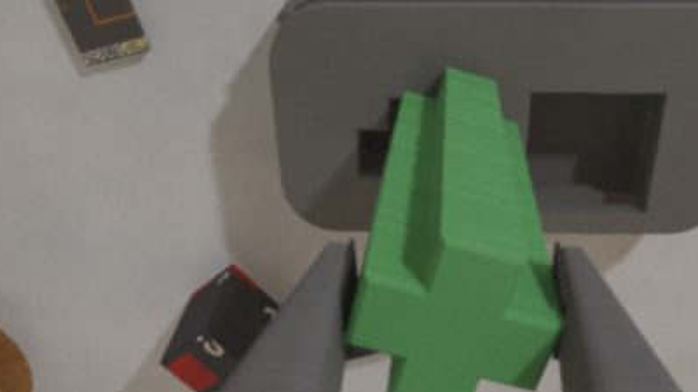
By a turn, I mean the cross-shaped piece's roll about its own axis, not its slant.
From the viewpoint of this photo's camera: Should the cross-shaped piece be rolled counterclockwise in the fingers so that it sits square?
yes
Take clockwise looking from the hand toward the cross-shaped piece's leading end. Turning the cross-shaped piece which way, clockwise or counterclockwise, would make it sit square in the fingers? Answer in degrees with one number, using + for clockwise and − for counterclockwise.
-16
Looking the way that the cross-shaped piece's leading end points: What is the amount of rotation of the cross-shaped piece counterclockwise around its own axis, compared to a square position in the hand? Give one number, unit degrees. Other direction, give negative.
-16
